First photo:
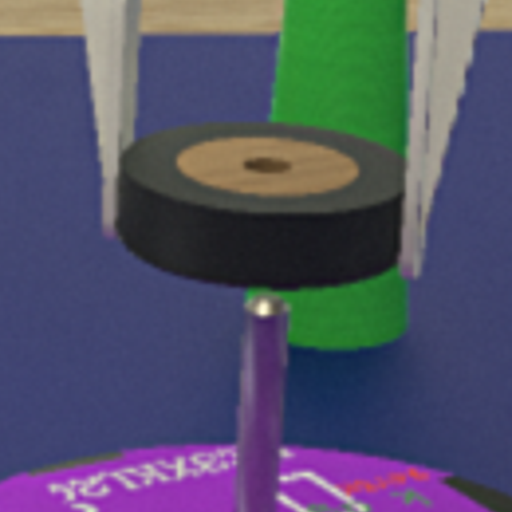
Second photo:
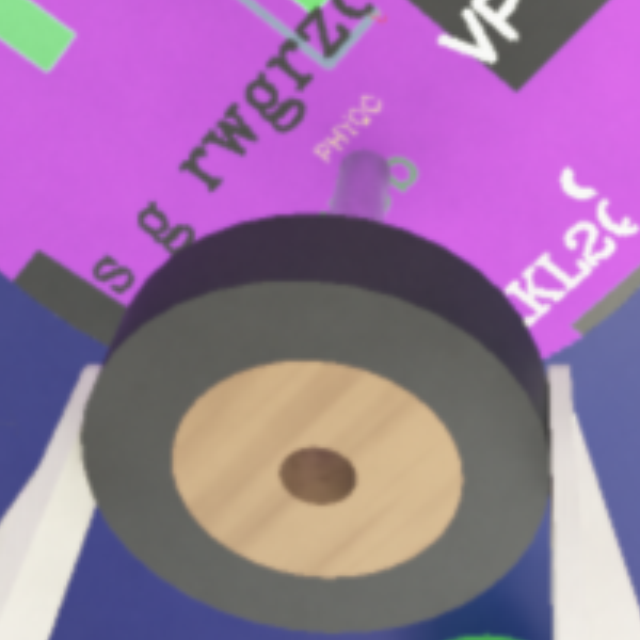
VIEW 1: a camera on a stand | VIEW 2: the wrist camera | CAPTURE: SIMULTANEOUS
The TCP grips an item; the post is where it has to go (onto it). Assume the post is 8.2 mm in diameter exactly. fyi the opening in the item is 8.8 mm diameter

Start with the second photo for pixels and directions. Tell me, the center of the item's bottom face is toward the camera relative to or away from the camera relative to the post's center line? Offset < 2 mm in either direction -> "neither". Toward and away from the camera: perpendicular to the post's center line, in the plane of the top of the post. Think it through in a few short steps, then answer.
The second photo: leading end at (332, 397), post at (331, 346)
The first photo: leading end at (263, 241), post at (267, 297)
Let g be the gap along the axis, d the offset away from the second photo's camera, and s the offset to the right in the second photo
s ≈ 1.4 mm
In the second photo it looks 6.0 mm out along the axis: 0.6 g + 0.8 d - 0.01 s = 6.0
In the first photo it looks 10.1 mm out along the axis: 0.94 g + 0.31 d + 0.15 s = 10.1
Solving: g = 10.7 mm, d = -0.5 mm
So: neither
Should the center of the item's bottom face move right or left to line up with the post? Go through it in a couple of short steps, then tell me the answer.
Leading end at (332, 397), post at (331, 346)
Gap along the axis ≈ 10.6 mm
Pushed straight on, it lands at (342, 346)
Its miss has a component of 10.8 px right
Scale that way ≈ 7.86 px/mm
Offset = 10.8 / 7.86 = 1.4 mm
So: left
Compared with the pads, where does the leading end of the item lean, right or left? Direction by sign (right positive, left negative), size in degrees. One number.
0
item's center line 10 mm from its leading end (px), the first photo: (266, 188)
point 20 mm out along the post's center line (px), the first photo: (273, 193)
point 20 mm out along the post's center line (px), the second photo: (311, 448)
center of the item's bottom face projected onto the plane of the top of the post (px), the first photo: (260, 297)
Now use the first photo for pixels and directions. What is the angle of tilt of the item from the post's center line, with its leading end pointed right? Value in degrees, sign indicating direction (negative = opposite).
0
